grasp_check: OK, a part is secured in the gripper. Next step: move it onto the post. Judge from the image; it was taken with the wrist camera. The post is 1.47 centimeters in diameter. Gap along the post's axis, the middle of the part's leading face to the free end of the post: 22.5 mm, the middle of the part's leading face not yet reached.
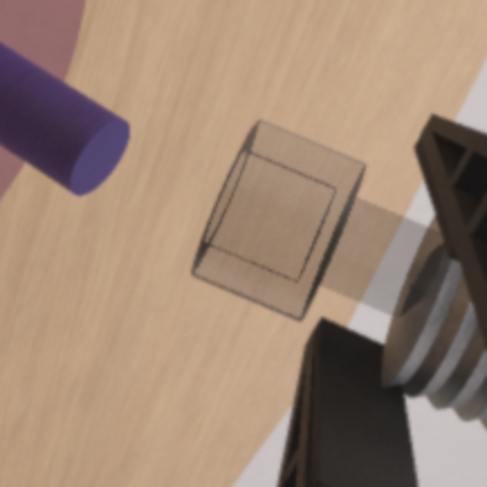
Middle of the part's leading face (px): x=226, y=196
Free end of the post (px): x=101, y=157
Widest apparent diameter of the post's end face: 90 px
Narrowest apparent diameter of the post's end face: 37 px
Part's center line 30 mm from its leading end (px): x=403, y=271
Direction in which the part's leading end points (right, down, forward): [-0.92, -0.39, 0.01]
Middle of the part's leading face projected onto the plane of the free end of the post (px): x=112, y=124

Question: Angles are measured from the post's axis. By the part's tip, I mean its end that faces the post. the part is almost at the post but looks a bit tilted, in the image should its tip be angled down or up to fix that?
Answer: its tip should be angled up.

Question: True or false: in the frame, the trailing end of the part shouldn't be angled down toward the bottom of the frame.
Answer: False

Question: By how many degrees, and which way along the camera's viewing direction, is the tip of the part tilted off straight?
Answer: 11° toward the camera

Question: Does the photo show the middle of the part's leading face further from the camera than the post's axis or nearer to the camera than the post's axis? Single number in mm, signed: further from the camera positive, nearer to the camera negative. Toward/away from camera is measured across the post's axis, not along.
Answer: -3.7

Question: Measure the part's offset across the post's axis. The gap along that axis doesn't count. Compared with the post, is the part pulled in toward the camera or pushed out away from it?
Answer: Pulled in
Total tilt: 14 degrees
